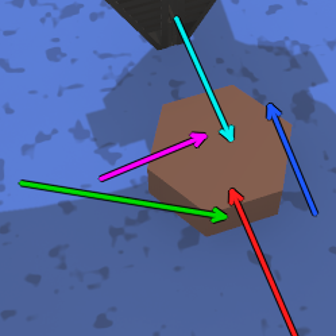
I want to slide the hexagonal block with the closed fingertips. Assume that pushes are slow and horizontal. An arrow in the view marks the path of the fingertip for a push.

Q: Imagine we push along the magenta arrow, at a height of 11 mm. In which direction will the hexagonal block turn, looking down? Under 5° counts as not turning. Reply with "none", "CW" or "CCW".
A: CW
